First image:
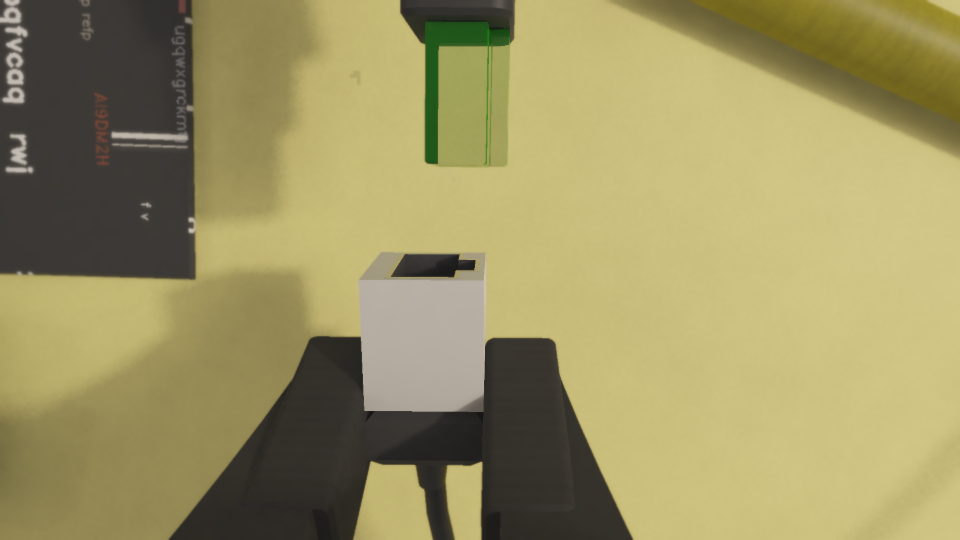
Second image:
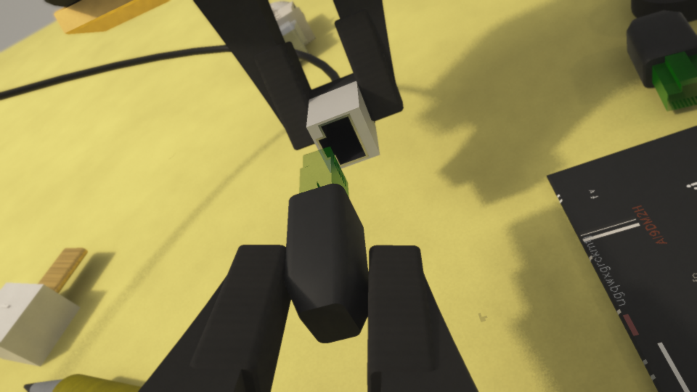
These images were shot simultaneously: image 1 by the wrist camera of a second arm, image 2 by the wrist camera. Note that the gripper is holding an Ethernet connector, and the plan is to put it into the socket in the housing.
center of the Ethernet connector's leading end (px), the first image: [459, 165]
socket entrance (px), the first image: [427, 265]
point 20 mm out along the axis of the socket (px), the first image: [424, 97]
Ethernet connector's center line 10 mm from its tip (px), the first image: [460, 77]
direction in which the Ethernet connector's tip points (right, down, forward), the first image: [-0.02, 0.99, 0.13]
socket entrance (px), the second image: [344, 141]
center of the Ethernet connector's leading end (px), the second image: [326, 168]
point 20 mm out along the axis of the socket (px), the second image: [345, 186]
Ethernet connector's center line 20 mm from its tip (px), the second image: [327, 231]
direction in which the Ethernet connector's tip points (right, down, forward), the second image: [-0.06, -0.68, 0.73]
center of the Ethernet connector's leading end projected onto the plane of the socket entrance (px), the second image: [326, 142]
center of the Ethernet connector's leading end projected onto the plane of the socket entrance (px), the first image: [460, 268]
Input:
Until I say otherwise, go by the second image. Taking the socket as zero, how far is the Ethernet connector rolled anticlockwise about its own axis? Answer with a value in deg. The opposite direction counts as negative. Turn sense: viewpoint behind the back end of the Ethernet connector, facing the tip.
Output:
-2
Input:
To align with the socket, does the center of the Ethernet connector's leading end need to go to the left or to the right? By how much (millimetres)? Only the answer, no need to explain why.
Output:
right, 4.4 mm
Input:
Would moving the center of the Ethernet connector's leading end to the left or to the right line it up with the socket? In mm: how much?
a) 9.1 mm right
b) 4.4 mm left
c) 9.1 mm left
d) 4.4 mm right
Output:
d
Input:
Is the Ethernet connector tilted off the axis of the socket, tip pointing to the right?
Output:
no
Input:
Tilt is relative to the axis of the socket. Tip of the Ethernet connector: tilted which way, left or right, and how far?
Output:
2° to the left
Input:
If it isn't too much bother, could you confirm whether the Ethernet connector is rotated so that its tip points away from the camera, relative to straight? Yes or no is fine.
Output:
No
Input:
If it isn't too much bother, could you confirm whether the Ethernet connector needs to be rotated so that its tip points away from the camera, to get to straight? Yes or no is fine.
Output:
Yes
